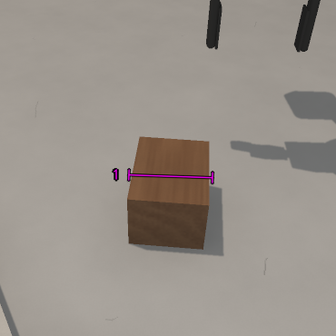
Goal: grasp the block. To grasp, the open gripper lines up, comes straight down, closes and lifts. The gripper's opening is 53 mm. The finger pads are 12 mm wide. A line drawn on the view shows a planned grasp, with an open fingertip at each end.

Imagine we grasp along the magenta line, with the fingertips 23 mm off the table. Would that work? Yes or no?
Yes
